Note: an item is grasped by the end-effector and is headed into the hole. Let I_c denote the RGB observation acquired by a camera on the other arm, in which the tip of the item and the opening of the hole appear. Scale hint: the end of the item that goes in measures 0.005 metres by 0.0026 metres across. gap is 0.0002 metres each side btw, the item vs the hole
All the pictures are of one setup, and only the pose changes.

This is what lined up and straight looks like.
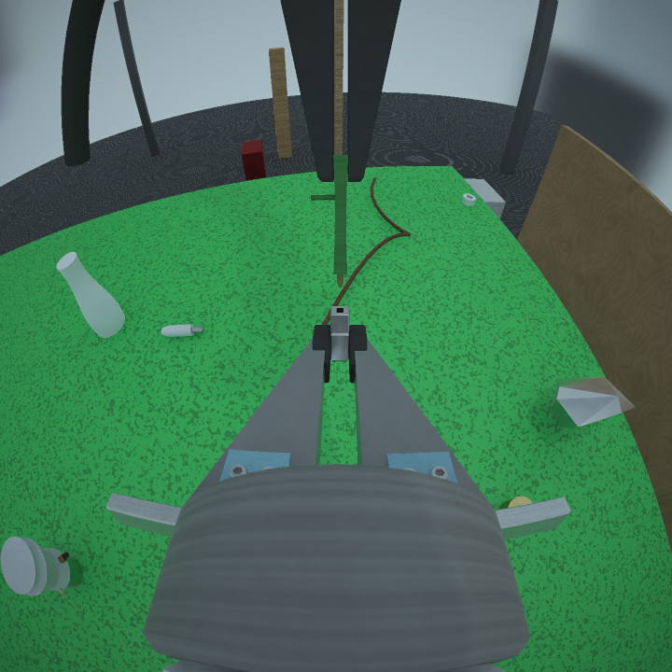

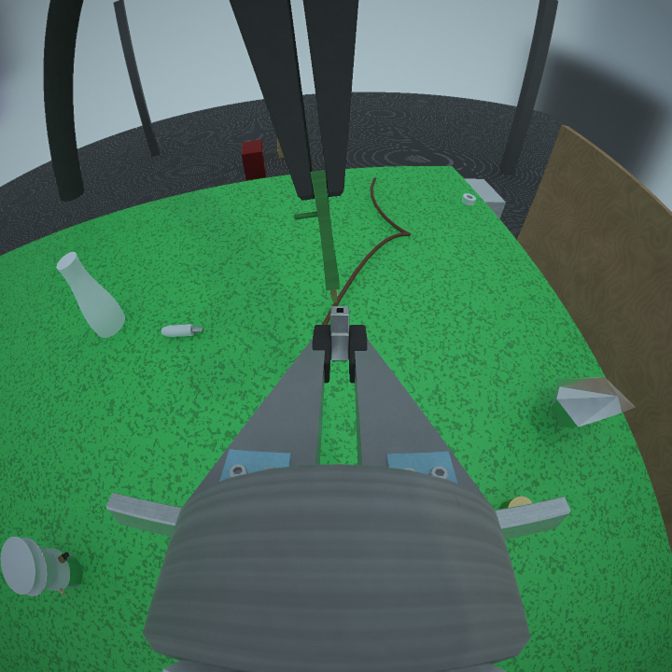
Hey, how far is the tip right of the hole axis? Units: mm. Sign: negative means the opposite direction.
-2.2
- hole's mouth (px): [340, 310]
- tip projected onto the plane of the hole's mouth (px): [335, 312]
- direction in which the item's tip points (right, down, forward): [0.12, 0.89, 0.44]

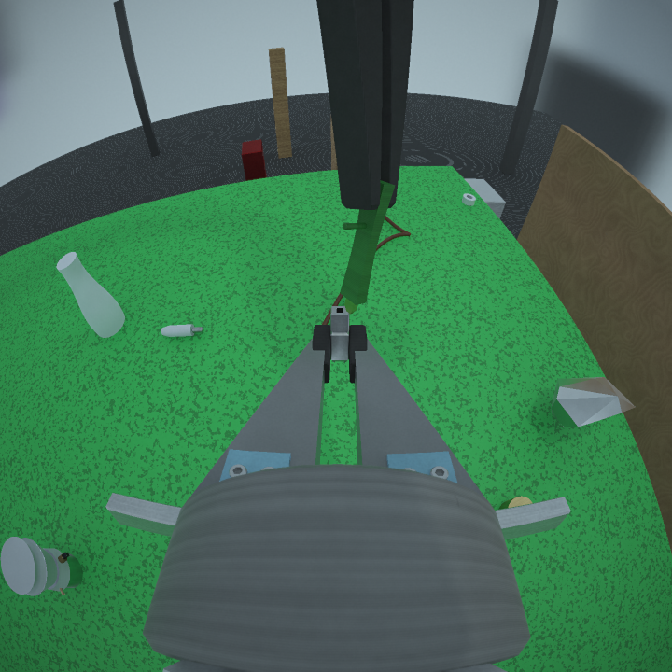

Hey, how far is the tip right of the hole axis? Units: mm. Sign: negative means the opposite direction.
4.0
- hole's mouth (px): [340, 310]
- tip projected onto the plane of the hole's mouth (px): [349, 317]
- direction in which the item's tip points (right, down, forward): [-0.17, 0.81, 0.56]

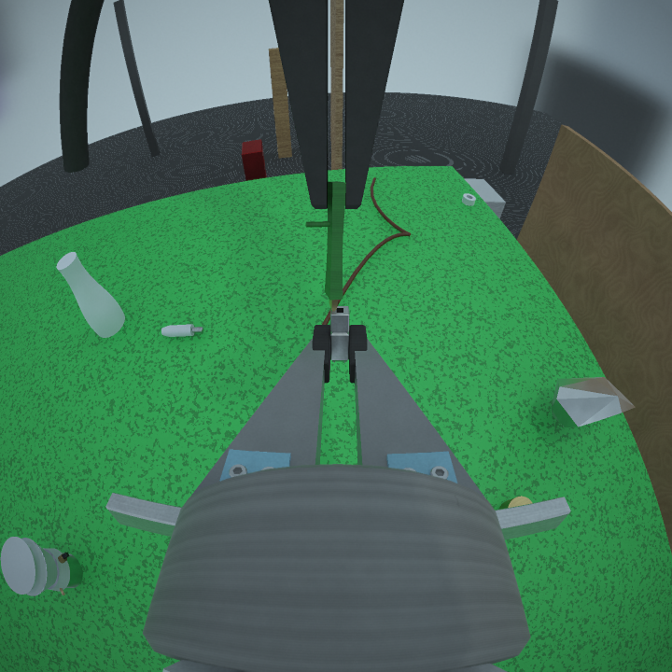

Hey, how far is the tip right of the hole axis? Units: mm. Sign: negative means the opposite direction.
-3.0
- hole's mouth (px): [340, 310]
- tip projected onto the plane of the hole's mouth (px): [333, 310]
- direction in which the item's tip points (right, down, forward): [-0.03, 0.88, 0.47]

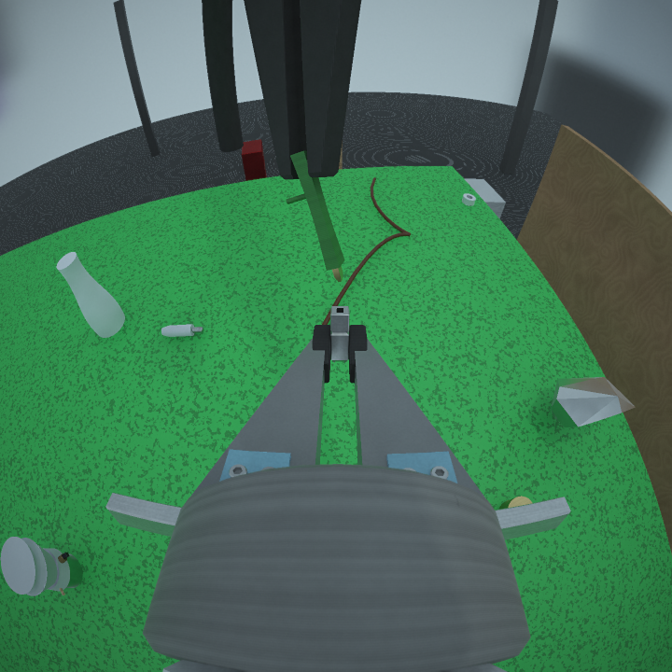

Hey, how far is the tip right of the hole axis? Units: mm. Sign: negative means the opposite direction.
0.1
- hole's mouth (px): [340, 310]
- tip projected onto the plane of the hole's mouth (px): [340, 312]
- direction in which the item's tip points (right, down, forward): [0.28, 0.86, 0.42]

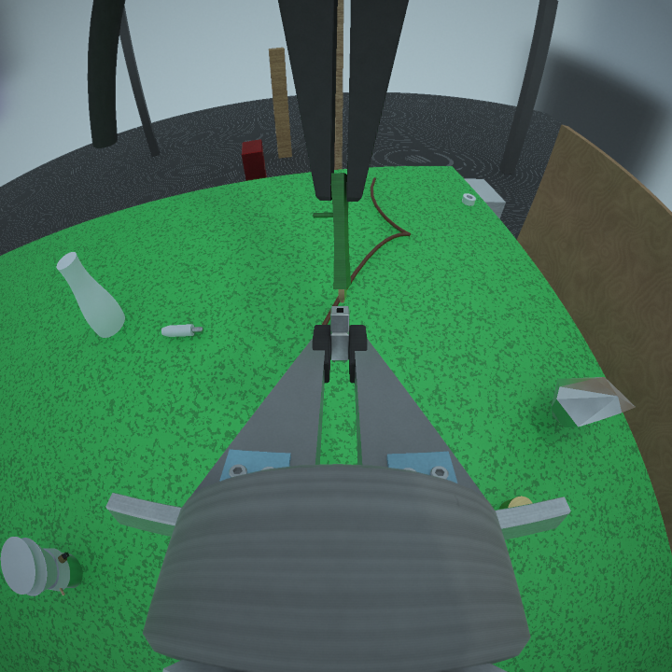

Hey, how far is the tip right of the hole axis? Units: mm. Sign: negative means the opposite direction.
1.1
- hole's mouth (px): [340, 310]
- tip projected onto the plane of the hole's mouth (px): [342, 310]
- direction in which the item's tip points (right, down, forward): [0.02, 0.94, 0.35]

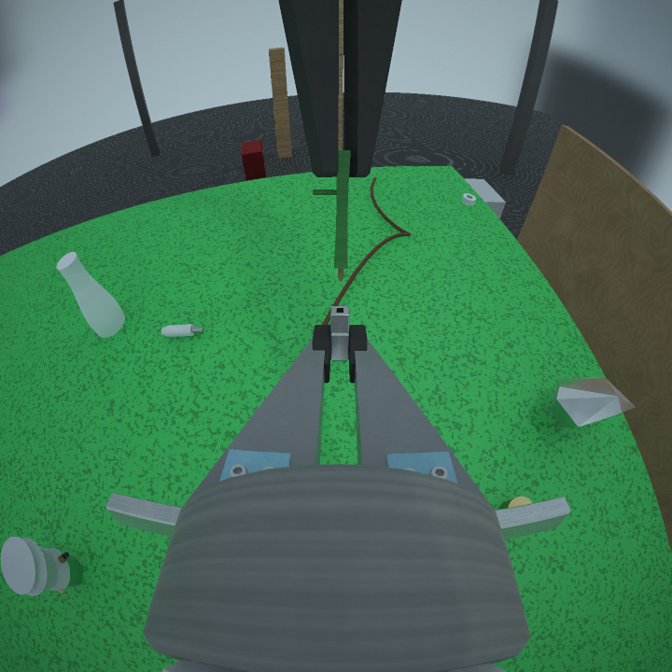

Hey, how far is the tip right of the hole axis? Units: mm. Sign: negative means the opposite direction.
0.1
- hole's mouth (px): [340, 310]
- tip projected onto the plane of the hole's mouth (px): [340, 308]
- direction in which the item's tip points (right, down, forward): [-0.02, 0.90, 0.44]

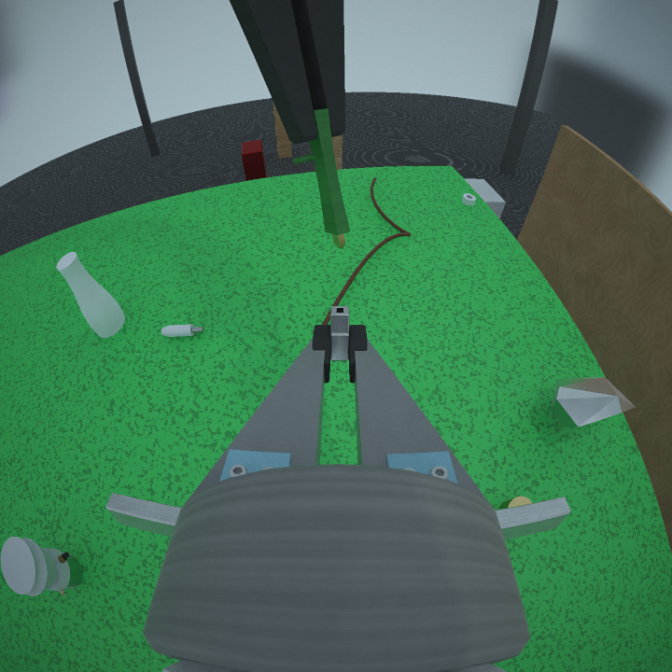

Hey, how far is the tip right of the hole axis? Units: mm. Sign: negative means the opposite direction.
0.0
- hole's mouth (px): [340, 310]
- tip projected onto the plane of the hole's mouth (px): [340, 313]
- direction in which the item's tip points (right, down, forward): [0.17, 0.83, 0.53]
